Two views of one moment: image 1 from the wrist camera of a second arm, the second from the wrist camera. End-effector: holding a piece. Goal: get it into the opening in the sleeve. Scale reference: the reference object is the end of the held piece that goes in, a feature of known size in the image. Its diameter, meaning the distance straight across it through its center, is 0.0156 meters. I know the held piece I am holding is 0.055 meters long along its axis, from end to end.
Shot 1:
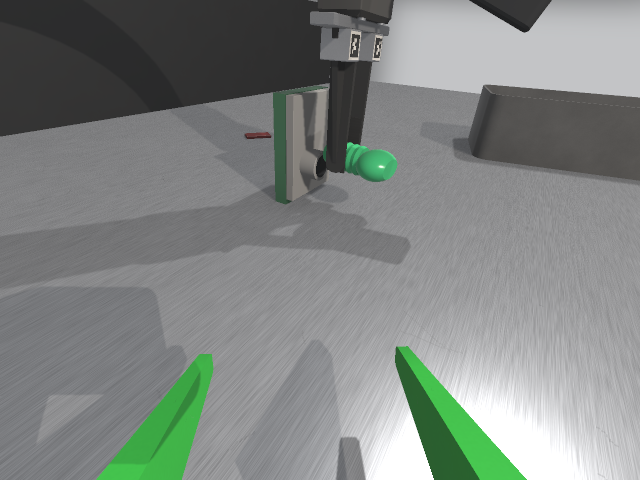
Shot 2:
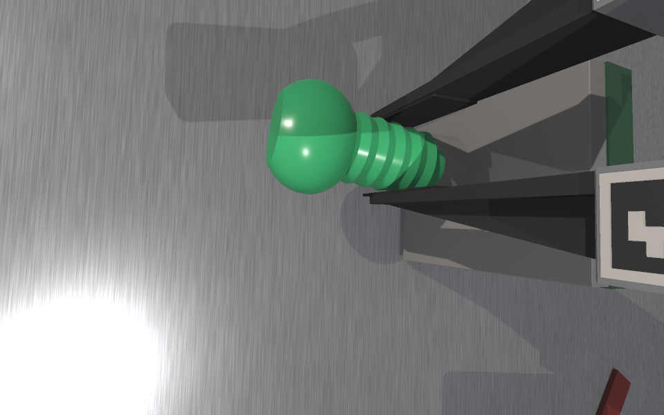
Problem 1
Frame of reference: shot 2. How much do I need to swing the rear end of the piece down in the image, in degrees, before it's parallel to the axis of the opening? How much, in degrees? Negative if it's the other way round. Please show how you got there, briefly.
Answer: Tip at (430, 168)
50 mm back along its center line: (292, 132)
If it were straight, that would be at (290, 149)
The difference has a component of 17.3 px up in the image
At about 3.5 px/mm, that's 17.3 / 3.5 = 4.9 mm
Its rear end leans asin(4.9 / 50) = 6° that way, so its tip points down in the image
=> 6
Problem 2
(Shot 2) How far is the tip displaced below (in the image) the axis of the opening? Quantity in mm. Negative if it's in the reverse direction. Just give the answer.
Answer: 1.0
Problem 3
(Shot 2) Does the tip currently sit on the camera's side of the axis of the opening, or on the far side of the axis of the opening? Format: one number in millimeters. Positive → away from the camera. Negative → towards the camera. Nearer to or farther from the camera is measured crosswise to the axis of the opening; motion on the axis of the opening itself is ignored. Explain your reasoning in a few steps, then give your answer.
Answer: Shot 2: tip at (430, 168), opening at (417, 163)
Shot 1: tip at (328, 151), opening at (321, 166)
Let g be the gap along the axis, d the offset away from shot 2's camera, and s the offset downward in shot 2
s ≈ 1.0 mm
In shot 2 it looks -4.6 mm out along the axis: 0.81 g + 0.59 d = -4.6
In shot 1 it looks -12.1 mm across the axis (down is positive): 0.99 d - 0.14 s = -12.1
Solving: g = 3.1 mm, d = -12.1 mm
=> -12.1
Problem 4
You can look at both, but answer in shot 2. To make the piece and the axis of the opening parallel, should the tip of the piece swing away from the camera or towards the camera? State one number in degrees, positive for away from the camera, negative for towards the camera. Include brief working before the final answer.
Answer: Tip at (430, 168)
50 mm back along its center line: (292, 132)
If it were straight, that would be at (290, 149)
The difference has a component of 1.5 px away from the camera
At about 0.95 px/mm, that's 1.5 / 0.95 = 1.6 mm
Its rear end leans asin(1.6 / 50) = 2° that way, so its tip points towards the camera
=> 2
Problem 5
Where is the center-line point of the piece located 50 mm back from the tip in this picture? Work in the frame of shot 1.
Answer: (383, 167)
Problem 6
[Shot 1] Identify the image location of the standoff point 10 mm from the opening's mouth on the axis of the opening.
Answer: (332, 168)
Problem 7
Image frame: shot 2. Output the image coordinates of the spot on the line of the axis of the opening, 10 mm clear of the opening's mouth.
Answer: (394, 160)
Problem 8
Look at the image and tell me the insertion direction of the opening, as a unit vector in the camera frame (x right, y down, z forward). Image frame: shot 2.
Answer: [0.92, 0.07, 0.40]
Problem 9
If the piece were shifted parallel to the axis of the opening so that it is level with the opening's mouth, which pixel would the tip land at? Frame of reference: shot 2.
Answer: (437, 169)
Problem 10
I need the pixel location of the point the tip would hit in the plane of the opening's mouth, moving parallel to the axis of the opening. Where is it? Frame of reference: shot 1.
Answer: (325, 151)
